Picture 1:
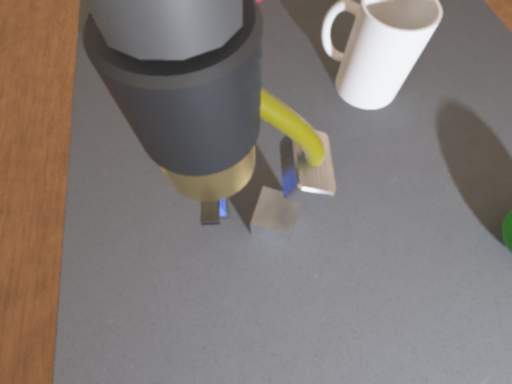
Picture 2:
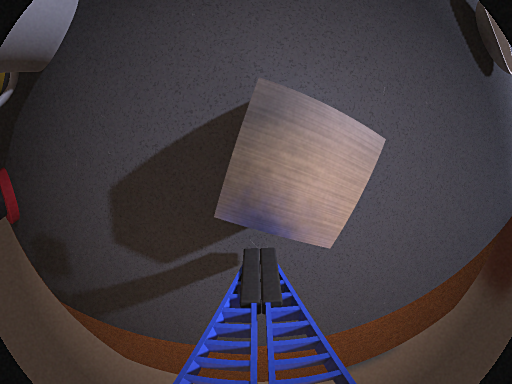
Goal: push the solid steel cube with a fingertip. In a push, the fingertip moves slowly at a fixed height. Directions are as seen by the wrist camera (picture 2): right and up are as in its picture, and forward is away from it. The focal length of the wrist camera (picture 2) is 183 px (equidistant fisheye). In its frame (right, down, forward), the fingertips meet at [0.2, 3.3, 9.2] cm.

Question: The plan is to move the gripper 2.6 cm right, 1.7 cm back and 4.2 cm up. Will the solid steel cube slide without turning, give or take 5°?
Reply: No
